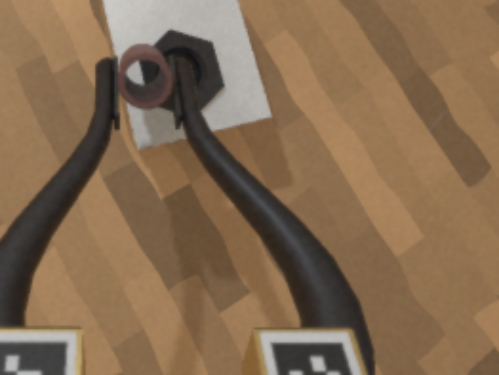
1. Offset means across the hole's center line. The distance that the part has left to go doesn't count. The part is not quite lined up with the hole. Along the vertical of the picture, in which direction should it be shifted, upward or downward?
Downward

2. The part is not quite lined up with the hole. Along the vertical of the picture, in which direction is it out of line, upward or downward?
Upward

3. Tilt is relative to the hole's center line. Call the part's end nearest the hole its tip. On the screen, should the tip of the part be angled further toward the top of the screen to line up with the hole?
No

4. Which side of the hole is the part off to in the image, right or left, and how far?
Left, 14.7 mm

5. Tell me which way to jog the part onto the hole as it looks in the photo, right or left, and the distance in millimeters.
Right, 14.7 millimeters
